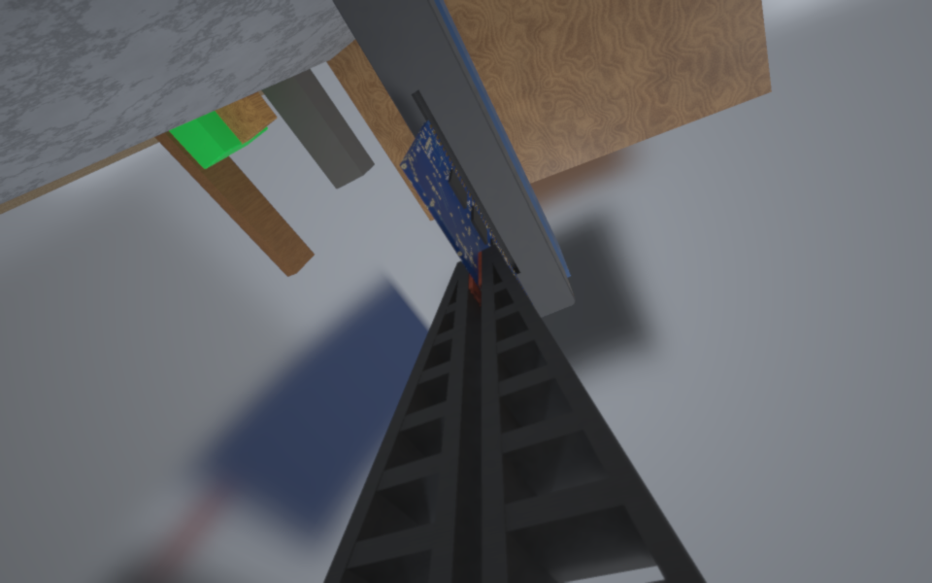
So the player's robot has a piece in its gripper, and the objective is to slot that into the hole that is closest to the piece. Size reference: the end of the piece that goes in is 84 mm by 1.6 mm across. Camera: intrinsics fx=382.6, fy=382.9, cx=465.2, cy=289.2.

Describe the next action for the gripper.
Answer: Move the piece 5.0 mm left and 5.9 mm closer to the camera. Then slide it straight in.
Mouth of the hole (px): (473, 195)
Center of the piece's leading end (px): (486, 225)
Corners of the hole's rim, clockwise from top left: (411, 95), (419, 90), (520, 272), (514, 274)
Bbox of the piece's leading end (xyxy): [427, 125, 531, 302]
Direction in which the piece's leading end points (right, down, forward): [0.02, -0.56, 0.83]
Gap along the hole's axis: 16.6 mm
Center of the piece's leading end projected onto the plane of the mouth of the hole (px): (485, 208)
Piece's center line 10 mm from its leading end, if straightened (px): (486, 237)
